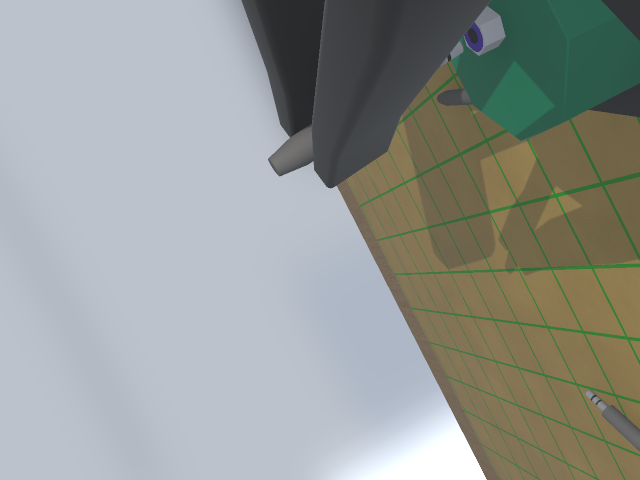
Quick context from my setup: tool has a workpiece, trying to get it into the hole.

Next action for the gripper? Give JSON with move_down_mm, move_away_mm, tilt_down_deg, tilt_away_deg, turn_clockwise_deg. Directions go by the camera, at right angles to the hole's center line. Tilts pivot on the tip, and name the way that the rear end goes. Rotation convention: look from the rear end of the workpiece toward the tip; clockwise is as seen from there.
{"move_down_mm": -0.7, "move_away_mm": -1.4, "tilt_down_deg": -7, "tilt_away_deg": -1, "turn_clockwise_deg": 0}
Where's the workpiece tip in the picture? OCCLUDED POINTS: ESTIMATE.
x=460, y=45
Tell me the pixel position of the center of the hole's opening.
x=473, y=35
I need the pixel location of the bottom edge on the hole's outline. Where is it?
x=476, y=43
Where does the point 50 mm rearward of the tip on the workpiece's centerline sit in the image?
x=289, y=157
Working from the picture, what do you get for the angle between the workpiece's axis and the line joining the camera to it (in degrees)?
64 degrees
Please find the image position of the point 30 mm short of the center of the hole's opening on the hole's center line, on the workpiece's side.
x=365, y=87
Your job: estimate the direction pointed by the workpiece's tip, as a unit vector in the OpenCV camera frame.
[0.82, -0.56, 0.13]
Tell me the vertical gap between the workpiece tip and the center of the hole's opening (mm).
3.2 mm
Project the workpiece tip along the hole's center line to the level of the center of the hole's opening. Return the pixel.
x=471, y=39
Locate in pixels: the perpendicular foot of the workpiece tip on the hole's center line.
x=461, y=41
